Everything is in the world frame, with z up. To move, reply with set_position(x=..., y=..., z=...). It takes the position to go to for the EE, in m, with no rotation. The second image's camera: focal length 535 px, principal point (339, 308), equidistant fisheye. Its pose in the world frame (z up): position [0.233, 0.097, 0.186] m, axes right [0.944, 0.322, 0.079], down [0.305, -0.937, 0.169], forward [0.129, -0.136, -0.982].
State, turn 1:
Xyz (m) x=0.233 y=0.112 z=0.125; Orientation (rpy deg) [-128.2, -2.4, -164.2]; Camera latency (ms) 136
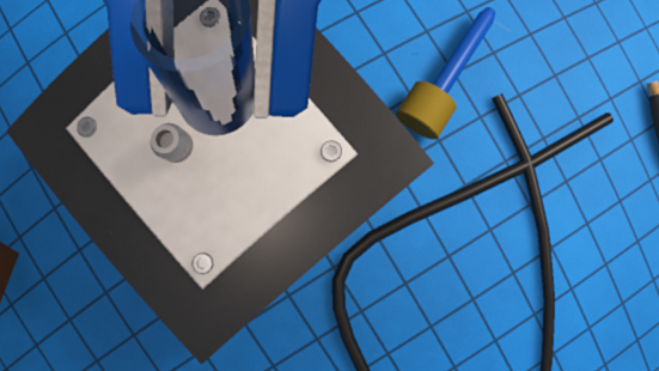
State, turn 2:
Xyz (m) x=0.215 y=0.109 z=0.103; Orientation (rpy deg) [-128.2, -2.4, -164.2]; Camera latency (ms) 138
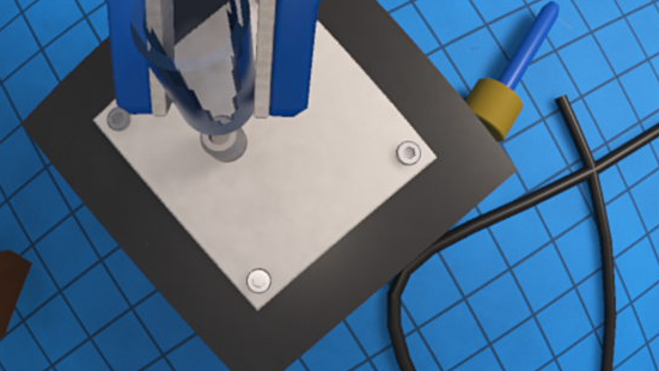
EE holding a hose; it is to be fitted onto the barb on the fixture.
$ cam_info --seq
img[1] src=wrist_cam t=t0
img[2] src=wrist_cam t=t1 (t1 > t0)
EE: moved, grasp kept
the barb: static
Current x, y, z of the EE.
x=0.215 y=0.109 z=0.103
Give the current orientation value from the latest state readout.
[-128.2, -2.4, -164.2]
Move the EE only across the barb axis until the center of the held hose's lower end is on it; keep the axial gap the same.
set_position(x=0.212, y=0.106, z=0.103)
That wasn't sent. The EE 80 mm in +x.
set_position(x=0.295, y=0.109, z=0.103)
